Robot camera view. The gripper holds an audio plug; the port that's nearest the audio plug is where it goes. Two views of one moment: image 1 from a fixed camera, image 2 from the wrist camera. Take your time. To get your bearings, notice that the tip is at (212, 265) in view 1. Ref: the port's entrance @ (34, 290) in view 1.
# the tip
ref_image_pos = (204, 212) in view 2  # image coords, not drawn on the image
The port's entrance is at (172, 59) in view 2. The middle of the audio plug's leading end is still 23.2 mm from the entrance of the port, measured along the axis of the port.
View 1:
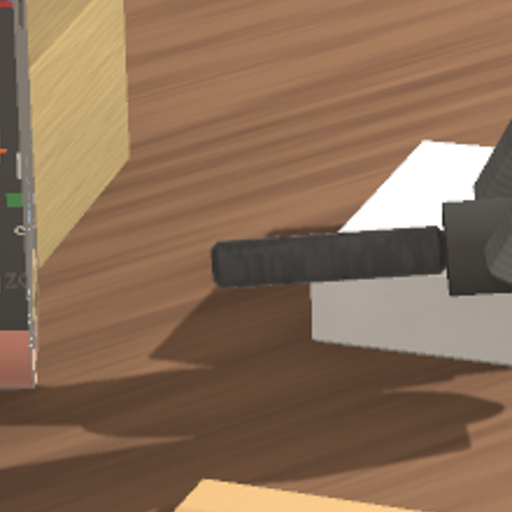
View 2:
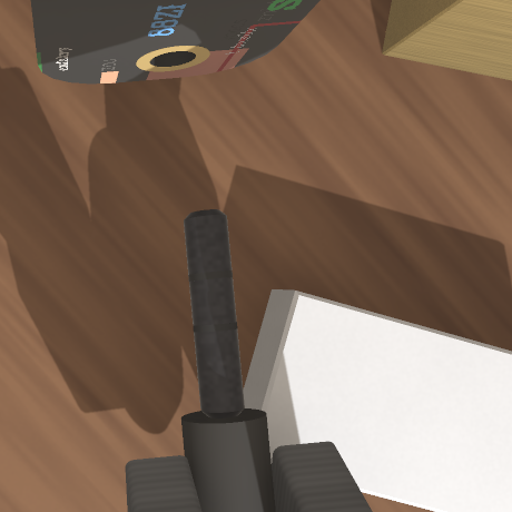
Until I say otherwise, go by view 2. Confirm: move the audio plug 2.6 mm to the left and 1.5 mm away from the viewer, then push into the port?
No. Tilt the audio plug's tail end 3° away from the viewer, pivoting on its tip. Then make that move, and guide it straight in.
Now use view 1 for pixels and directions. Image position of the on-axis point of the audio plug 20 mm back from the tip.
(367, 254)
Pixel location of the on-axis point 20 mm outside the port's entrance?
(187, 287)
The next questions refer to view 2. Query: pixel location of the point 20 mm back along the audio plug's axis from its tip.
(216, 347)
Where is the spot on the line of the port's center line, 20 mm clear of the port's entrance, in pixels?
(184, 193)
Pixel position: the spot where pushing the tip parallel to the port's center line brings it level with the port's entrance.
(190, 53)
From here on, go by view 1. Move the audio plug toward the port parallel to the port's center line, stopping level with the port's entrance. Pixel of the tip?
(34, 269)
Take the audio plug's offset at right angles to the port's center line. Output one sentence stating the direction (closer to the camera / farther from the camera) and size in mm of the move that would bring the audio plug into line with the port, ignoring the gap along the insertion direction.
Move it 1.3 mm closer to the camera.
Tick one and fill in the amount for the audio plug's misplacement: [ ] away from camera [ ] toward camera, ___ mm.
Away from camera, 1.3 mm
